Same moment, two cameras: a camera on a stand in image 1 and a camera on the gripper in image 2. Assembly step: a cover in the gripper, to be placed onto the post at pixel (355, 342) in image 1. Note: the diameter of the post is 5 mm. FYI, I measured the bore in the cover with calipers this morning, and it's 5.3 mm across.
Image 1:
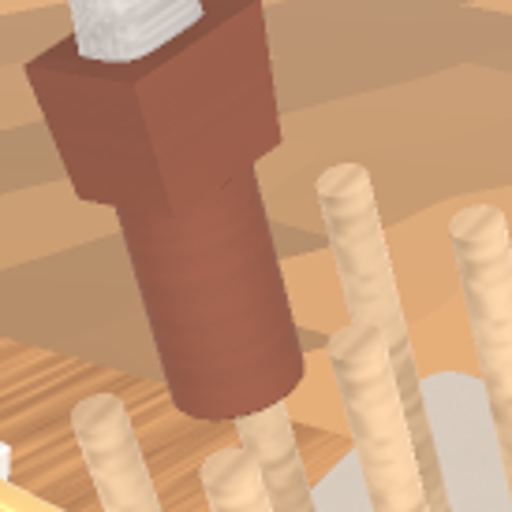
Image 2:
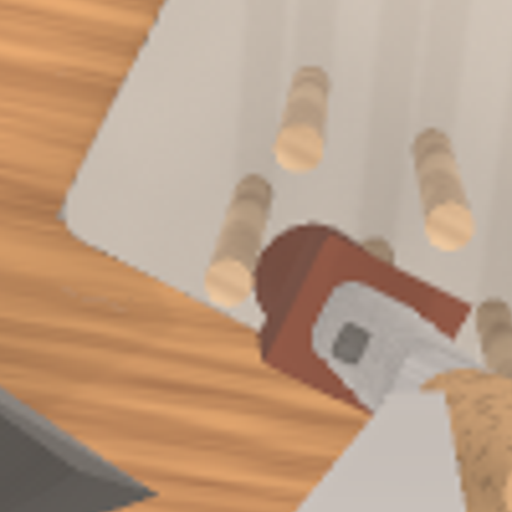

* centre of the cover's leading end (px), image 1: (238, 383)
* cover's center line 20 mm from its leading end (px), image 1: (183, 184)
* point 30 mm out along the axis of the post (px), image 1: (281, 66)
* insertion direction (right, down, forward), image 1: [0.29, 0.65, 0.70]
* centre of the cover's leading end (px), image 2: (310, 280)
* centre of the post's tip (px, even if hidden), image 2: (378, 359)
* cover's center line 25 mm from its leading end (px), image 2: (351, 318)
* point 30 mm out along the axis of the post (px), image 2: (380, 430)
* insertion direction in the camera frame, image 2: [0.00, -0.21, 0.98]
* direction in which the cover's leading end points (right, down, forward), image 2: [-0.17, -0.16, 0.97]
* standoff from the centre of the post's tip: 1.9 mm
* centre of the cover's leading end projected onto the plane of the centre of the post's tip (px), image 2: (311, 277)
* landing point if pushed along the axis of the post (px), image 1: (243, 399)
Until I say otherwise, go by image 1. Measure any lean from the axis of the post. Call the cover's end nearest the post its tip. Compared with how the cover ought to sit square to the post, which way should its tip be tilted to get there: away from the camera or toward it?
Away from the camera
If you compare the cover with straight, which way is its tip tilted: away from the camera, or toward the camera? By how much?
Toward the camera, 10 degrees
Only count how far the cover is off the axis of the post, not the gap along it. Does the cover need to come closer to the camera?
No.
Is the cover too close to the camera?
Yes.
